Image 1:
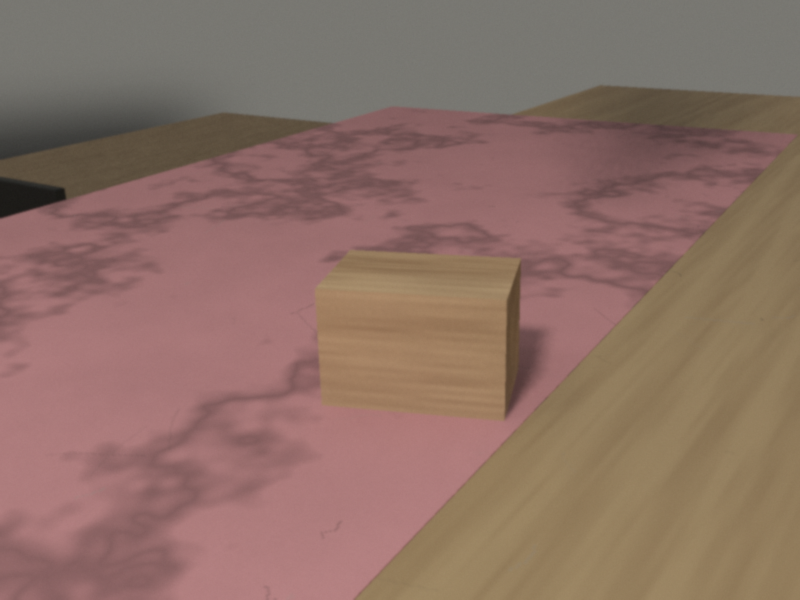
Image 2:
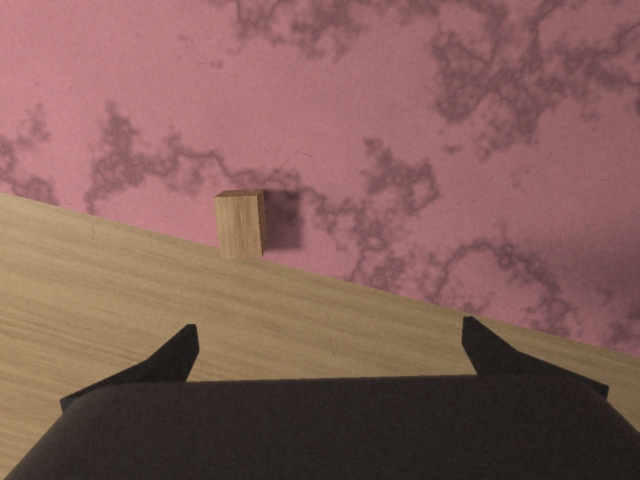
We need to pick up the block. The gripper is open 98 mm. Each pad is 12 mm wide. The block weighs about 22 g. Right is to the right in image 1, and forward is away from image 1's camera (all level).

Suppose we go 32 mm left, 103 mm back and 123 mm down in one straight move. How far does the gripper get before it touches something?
All the way
